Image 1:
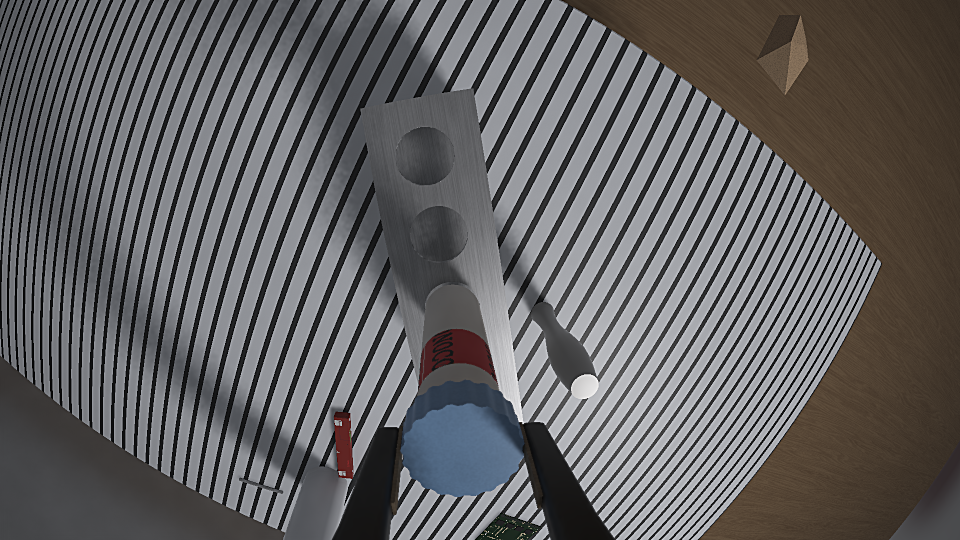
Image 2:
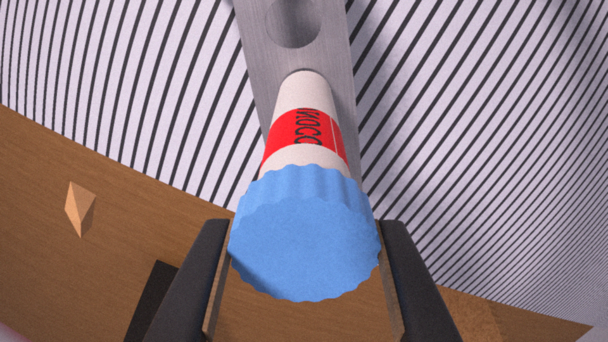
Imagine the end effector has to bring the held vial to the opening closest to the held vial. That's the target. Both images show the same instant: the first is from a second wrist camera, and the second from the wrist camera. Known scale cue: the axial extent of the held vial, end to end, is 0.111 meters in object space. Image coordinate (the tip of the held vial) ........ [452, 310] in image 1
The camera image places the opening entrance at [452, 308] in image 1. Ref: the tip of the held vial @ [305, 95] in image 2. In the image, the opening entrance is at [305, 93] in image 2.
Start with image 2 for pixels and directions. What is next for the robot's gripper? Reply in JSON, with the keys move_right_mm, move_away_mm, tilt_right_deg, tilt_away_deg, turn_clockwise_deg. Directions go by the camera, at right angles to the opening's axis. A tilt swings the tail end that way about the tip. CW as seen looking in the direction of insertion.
{"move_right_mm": 0.0, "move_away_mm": -0.1, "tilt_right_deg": 0, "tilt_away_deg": 0, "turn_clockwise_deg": 0}
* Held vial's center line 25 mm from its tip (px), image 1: [453, 330]
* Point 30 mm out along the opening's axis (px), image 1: [454, 332]
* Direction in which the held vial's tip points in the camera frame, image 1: [-0.07, -0.27, 0.96]
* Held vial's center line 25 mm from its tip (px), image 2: [305, 112]
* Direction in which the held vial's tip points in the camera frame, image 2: [0.01, -0.54, 0.84]
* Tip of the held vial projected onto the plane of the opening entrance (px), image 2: [305, 93]
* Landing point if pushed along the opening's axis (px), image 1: [452, 308]
